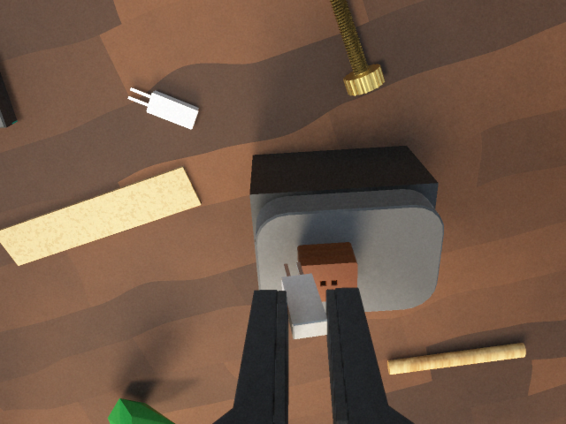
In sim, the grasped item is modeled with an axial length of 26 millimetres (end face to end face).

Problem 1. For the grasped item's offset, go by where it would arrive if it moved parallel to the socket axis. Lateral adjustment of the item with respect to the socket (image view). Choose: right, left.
Right
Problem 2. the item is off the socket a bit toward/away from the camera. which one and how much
toward, 16.5 mm
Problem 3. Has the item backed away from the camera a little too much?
No
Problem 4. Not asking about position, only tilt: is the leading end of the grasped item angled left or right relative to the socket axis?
left
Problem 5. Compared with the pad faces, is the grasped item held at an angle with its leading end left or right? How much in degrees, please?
left, 10°
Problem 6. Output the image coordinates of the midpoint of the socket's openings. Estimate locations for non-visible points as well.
(328, 283)
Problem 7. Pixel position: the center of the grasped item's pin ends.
(291, 264)
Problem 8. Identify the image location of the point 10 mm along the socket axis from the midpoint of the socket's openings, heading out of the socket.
(333, 303)
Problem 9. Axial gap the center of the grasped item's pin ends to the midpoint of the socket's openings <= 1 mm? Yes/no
no
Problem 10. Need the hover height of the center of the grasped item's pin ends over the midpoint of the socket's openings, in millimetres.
10.8 mm
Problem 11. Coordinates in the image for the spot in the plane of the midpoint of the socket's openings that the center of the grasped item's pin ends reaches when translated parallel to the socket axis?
(290, 243)
